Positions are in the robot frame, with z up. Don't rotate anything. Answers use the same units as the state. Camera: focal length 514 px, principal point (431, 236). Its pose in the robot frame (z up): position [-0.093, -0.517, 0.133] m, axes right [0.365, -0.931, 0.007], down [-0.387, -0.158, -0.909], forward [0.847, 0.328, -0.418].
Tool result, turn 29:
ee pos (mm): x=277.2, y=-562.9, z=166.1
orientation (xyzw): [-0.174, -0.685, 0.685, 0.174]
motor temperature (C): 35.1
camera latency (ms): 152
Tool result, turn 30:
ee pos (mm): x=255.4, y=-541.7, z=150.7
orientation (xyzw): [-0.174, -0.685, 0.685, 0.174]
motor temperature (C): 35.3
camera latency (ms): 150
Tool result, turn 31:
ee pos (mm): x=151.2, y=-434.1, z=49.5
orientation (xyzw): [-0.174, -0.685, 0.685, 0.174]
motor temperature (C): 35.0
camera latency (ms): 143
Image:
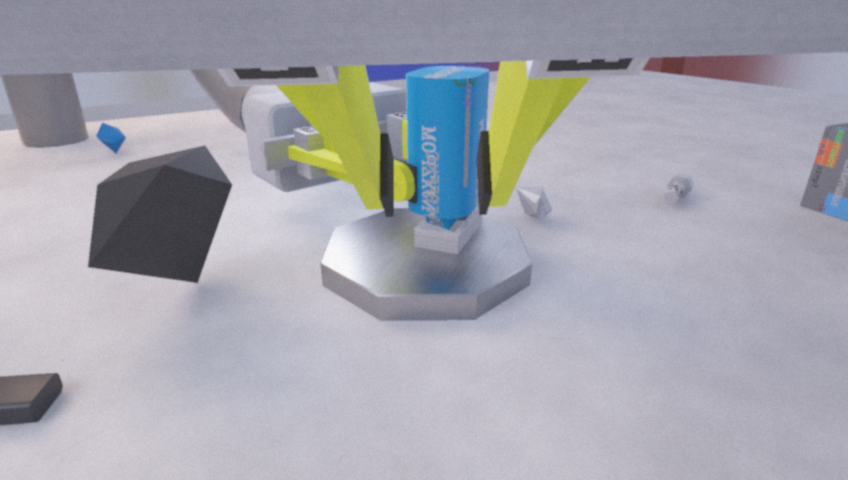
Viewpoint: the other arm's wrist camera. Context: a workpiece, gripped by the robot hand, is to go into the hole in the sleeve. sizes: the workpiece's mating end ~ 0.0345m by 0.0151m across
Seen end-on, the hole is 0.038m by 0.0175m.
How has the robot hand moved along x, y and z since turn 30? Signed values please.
x=-104.2, y=107.6, z=-101.2
